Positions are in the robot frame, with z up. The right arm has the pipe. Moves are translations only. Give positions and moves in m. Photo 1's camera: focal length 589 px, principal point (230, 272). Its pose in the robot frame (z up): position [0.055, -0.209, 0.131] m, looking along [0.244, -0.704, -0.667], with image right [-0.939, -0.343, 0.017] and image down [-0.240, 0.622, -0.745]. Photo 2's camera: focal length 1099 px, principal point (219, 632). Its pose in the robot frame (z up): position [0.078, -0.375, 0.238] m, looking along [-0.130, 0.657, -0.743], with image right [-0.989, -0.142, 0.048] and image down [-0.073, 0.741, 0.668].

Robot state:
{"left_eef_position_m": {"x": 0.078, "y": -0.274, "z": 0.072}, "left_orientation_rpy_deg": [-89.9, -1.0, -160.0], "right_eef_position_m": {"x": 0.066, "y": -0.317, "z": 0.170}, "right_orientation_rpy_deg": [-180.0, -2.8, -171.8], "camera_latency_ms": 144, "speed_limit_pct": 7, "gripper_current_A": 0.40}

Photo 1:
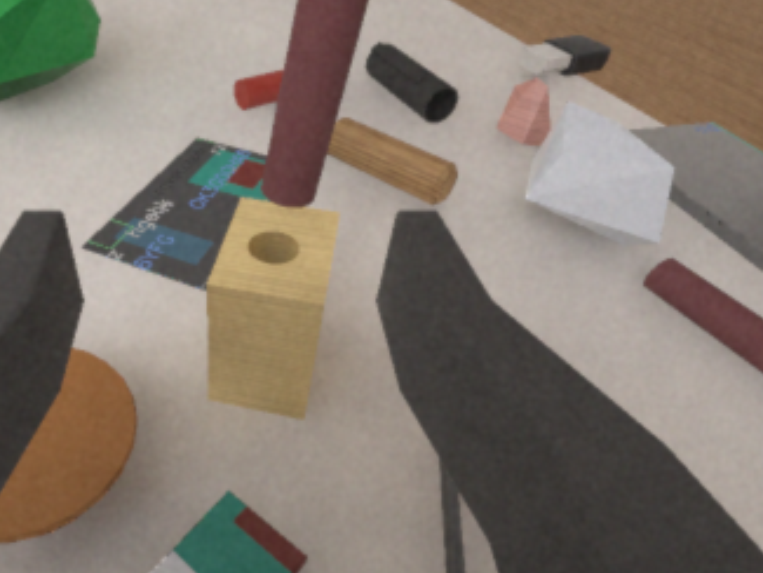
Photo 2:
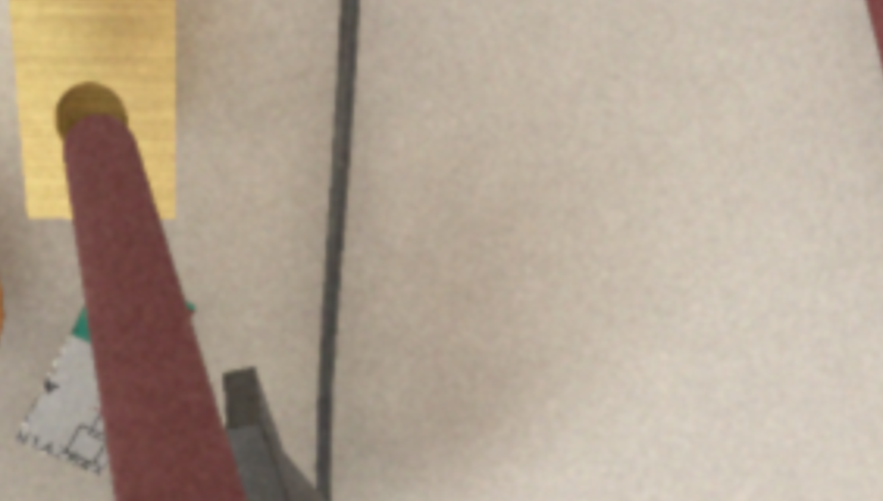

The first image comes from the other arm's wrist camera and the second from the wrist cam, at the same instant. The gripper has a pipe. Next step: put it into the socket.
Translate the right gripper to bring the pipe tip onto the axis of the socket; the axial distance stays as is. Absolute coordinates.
{"x": 0.068, "y": -0.317, "z": 0.170}
